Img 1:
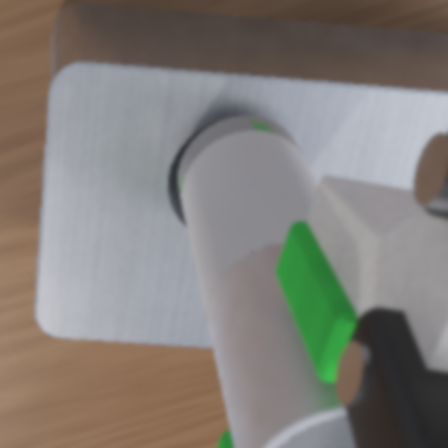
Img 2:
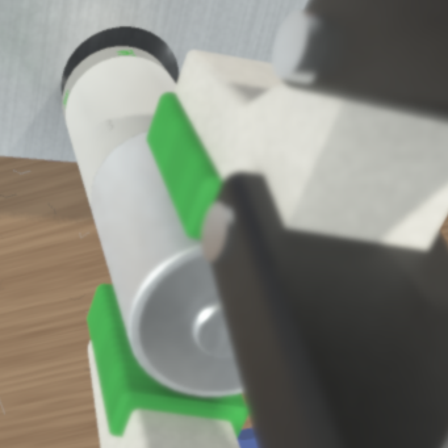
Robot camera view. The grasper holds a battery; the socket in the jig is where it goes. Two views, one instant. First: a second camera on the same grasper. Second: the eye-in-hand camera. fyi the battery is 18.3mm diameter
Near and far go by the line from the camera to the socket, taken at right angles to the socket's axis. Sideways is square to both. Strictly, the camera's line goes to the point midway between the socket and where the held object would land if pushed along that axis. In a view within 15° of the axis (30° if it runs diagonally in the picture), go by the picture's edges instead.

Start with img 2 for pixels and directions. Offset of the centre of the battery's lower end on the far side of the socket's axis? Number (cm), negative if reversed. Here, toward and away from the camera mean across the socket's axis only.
0.2
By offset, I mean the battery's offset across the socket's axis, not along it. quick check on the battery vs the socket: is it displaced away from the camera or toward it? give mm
away from the camera, 2 mm
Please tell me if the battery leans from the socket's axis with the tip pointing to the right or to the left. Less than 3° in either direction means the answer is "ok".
ok
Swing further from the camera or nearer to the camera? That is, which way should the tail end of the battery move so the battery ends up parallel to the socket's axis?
further
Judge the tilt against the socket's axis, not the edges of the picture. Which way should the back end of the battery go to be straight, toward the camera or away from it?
Away from the camera, by 3°.
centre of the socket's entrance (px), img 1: (232, 181)
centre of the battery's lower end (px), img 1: (239, 173)
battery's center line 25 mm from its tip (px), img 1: (269, 259)
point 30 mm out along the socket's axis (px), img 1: (271, 272)
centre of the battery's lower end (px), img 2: (116, 99)
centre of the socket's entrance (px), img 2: (119, 83)
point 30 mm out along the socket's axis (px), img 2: (152, 167)
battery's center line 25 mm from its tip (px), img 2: (145, 158)
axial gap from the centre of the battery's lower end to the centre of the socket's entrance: 0.2 cm
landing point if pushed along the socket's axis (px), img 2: (115, 94)
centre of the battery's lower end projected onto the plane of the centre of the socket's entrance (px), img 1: (237, 168)
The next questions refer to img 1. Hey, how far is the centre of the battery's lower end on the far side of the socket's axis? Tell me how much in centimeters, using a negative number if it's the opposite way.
-0.2
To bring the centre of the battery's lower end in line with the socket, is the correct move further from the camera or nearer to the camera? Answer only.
further
